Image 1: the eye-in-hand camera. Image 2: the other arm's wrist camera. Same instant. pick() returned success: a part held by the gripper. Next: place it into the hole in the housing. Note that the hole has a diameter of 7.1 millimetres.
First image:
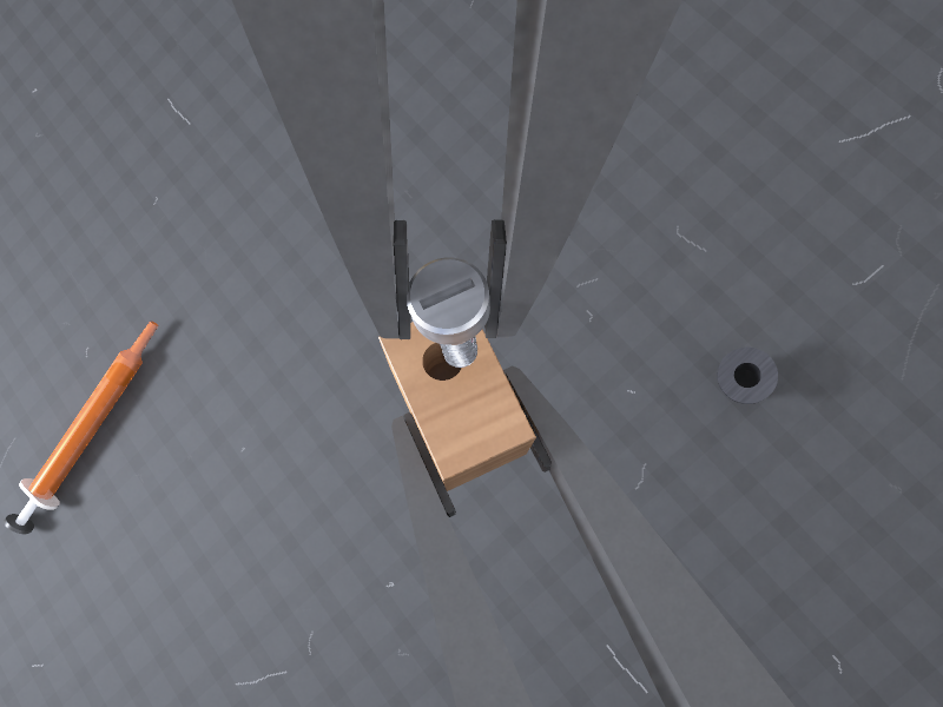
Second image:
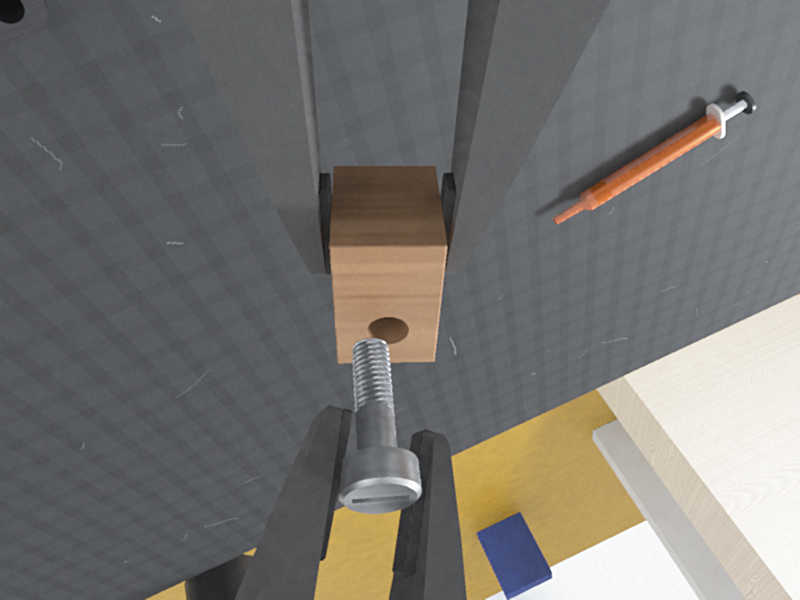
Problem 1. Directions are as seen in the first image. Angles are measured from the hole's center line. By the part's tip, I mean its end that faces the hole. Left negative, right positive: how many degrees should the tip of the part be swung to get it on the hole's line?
-4°
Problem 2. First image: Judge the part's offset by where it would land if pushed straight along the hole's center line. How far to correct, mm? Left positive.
3.2 mm
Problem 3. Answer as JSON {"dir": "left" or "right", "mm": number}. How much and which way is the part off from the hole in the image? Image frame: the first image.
{"dir": "right", "mm": 3.2}
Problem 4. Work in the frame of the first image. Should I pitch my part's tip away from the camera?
Yes.
